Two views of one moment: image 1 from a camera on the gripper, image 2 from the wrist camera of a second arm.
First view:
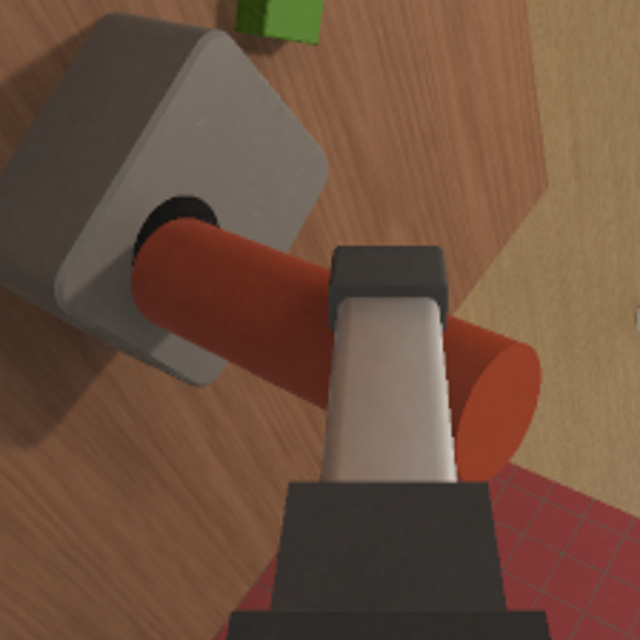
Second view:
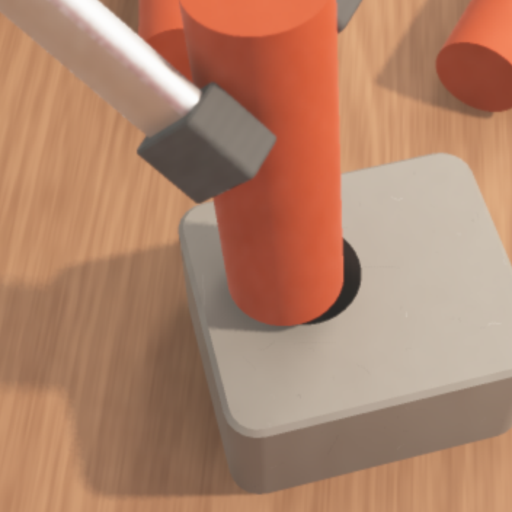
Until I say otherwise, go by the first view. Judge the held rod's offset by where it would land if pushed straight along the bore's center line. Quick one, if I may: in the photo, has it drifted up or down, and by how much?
Down, 4.6 mm
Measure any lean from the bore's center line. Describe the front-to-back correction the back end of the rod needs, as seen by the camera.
Leaning away from the camera
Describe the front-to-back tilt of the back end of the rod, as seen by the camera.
Leaning toward the camera
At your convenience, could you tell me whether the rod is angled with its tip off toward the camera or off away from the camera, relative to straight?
Away
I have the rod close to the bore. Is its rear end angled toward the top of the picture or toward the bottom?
Bottom
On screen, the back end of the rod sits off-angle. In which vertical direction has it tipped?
Down
